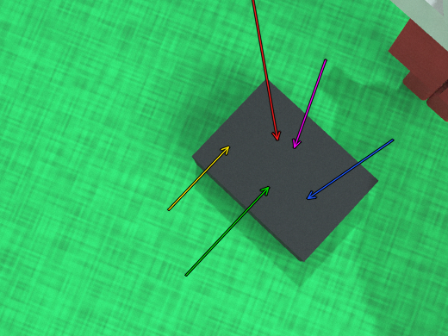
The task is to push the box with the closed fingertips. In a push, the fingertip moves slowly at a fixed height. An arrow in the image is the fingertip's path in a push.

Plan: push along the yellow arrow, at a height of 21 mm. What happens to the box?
It slides, and turns clockwise by about 20° (seen from above).
